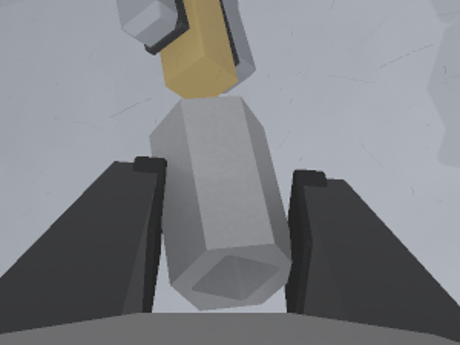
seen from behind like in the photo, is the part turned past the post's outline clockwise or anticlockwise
anticlockwise
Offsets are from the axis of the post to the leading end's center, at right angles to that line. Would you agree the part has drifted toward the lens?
Yes
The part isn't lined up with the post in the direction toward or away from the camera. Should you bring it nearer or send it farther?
Farther
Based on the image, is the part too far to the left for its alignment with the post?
Yes
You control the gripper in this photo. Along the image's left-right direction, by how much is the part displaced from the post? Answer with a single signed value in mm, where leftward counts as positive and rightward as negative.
+0.8 mm
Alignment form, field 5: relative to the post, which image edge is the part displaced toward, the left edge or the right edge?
Left edge
